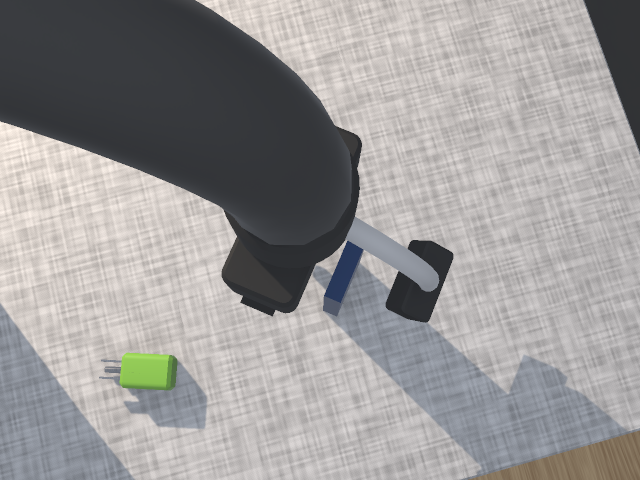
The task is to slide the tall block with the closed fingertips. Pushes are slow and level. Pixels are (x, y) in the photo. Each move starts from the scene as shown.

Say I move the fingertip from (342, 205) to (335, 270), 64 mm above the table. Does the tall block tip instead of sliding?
Yes

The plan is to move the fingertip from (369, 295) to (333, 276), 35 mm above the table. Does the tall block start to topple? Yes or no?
Yes
